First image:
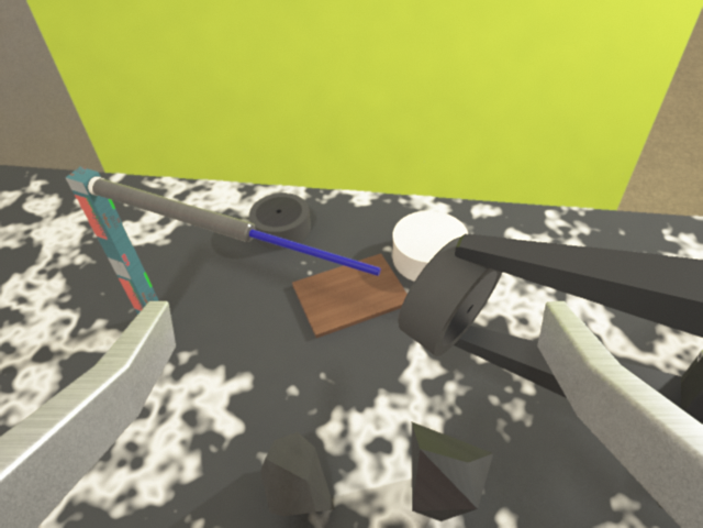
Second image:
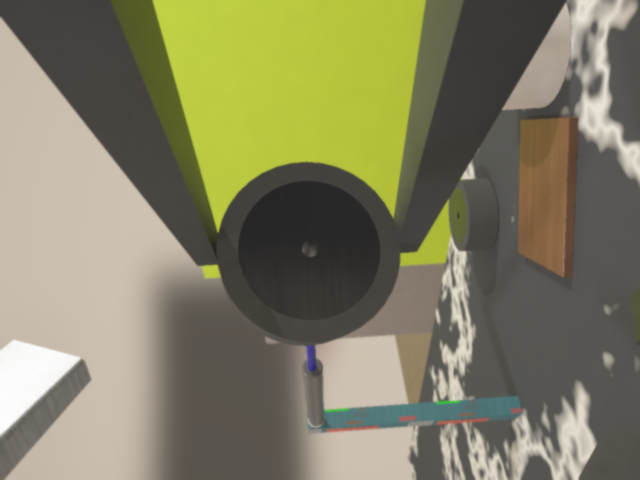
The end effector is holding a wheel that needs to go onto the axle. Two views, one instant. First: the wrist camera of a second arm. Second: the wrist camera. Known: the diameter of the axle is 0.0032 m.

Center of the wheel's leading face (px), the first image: (432, 283)
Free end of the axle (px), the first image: (379, 272)
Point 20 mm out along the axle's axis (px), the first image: (429, 287)
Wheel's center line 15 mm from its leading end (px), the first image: (466, 306)
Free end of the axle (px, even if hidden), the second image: (307, 304)
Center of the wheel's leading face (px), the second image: (303, 262)
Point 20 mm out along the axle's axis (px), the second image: (305, 271)
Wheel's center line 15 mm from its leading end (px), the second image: (309, 249)
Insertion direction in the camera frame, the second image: [0.01, 0.52, 0.86]
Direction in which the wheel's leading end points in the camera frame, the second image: [-0.12, 0.24, 0.96]
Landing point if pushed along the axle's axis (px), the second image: (306, 297)
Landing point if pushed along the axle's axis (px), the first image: (381, 267)

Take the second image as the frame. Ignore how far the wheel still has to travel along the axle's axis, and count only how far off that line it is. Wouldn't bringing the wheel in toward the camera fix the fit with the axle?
Yes

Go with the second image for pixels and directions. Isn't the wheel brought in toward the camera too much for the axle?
No

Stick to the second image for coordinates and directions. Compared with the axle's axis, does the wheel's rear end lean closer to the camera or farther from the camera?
Closer

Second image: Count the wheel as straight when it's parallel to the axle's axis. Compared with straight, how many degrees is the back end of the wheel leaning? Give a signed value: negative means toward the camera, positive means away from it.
-18°

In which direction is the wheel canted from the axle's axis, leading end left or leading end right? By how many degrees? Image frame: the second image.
Left, 6°
